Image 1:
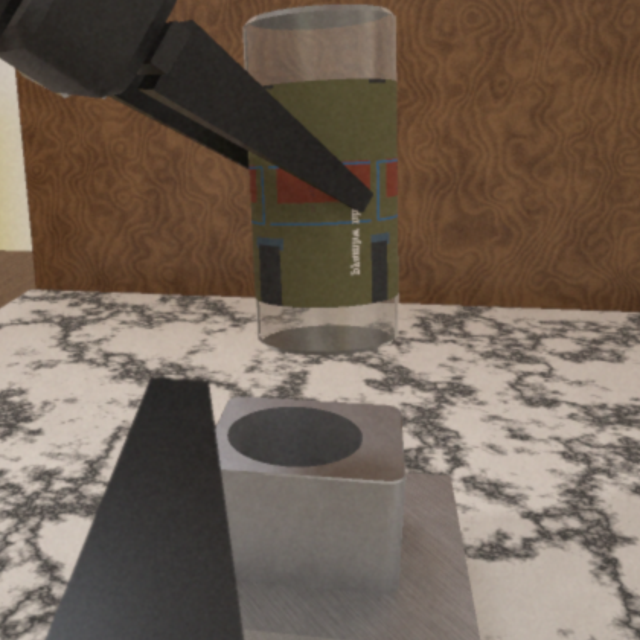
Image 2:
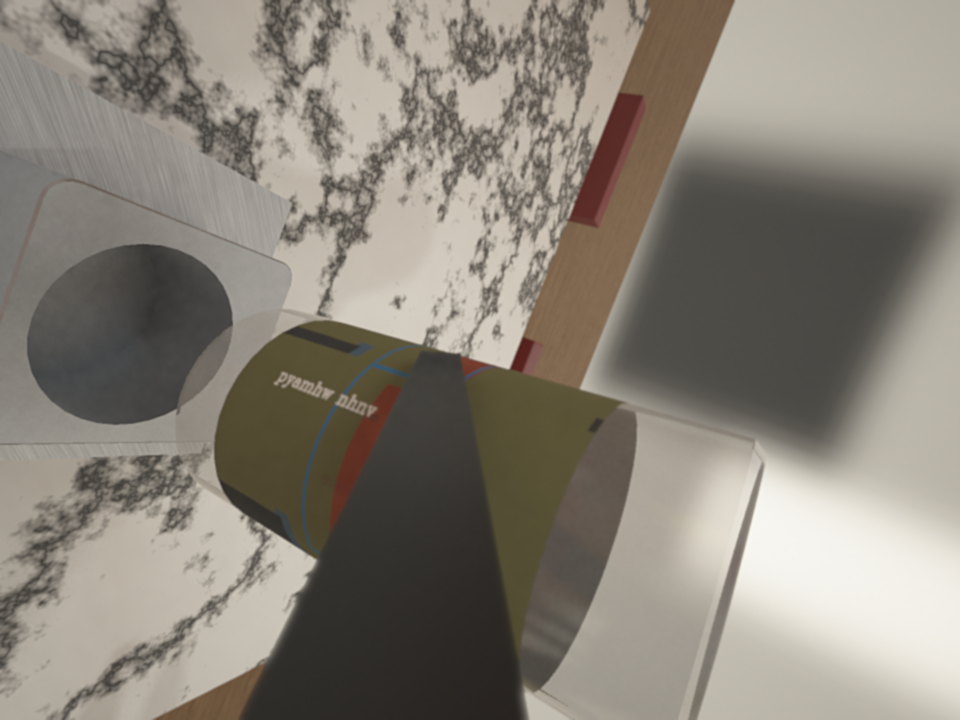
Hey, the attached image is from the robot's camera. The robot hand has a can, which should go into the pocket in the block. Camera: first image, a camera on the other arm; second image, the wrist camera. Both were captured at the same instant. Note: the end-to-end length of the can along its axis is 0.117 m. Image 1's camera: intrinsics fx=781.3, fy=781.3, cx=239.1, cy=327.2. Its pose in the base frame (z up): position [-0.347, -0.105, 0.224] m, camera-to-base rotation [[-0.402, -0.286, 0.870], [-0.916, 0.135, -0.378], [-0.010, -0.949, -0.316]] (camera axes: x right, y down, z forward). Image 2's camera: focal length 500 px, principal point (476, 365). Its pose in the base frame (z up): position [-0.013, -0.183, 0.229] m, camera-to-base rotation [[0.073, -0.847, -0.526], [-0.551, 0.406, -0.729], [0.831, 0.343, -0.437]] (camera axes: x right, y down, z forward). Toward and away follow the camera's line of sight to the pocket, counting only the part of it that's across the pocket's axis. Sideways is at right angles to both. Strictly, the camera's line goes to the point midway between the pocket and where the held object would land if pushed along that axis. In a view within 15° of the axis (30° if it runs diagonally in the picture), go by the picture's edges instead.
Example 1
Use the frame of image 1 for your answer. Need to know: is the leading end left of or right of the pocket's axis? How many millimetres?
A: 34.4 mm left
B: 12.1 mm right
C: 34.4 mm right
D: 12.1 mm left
B
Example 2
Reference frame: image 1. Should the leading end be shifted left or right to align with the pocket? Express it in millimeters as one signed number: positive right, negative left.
-12.1
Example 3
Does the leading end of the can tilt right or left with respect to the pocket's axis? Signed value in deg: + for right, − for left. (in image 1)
3
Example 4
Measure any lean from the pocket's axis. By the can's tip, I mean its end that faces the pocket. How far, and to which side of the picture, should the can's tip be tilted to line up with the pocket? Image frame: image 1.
3° to the left
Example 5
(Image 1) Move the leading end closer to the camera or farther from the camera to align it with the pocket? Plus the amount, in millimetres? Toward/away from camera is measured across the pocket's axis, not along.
3.4 mm farther
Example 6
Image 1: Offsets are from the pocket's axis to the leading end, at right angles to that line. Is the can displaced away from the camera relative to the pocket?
No
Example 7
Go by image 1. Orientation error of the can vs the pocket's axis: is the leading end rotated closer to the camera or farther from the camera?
Closer
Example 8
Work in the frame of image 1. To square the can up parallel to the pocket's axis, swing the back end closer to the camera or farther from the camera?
Closer
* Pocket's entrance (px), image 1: (294, 434)
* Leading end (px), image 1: (327, 339)
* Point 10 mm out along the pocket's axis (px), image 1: (295, 412)
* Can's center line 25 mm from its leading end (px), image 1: (325, 274)
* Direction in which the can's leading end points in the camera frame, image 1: [0.05, 0.98, 0.21]
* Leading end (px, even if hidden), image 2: (271, 402)
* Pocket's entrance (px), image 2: (146, 337)
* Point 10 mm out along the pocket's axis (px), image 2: (165, 349)
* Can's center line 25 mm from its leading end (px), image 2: (333, 430)
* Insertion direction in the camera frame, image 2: [-0.83, -0.34, 0.44]
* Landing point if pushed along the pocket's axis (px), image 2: (182, 352)
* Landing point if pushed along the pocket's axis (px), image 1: (324, 439)
